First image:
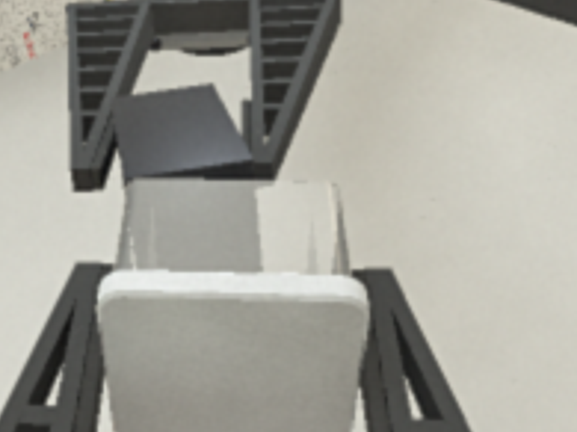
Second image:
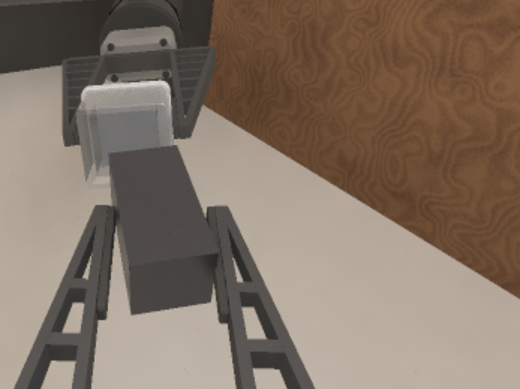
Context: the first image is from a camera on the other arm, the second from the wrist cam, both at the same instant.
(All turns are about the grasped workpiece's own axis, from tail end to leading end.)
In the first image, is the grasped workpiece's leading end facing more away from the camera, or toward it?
Toward
